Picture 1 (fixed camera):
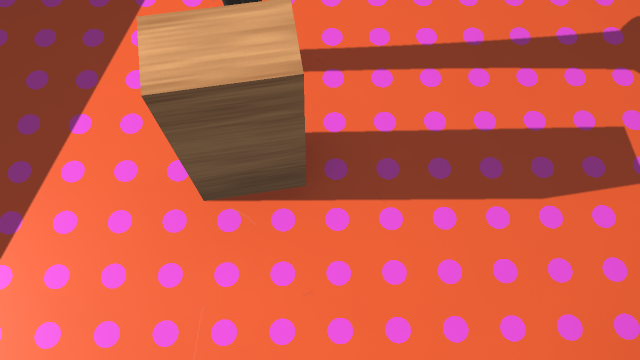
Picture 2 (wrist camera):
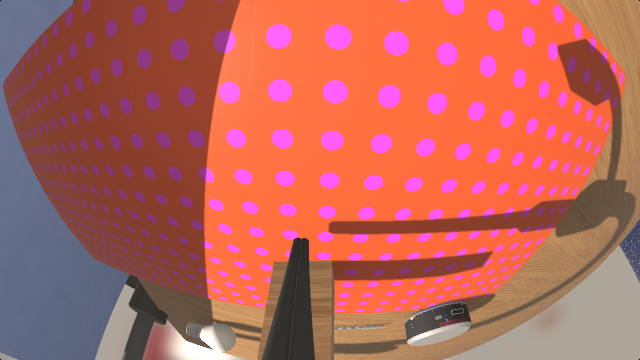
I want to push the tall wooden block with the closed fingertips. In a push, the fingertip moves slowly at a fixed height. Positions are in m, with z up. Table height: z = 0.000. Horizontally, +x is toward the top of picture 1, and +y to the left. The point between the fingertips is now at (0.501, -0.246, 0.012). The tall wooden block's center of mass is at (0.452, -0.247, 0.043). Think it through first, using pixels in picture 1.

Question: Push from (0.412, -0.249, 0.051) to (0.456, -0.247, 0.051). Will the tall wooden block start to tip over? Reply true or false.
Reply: Center of mass: (238, 118)
Path: (233, 223) to (236, 94)
The push is 0.051 m up, and the edge of the base is 0.012 m past the center of mass.
Tipping takes table friction over about 0.2, and most tables have more.
Answer: true
